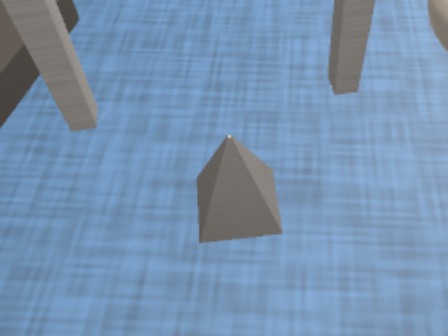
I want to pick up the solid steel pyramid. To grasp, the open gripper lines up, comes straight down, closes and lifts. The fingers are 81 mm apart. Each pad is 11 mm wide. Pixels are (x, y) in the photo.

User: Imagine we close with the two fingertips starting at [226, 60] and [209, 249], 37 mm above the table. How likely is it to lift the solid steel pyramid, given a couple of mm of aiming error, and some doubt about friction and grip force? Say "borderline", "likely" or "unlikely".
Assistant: borderline
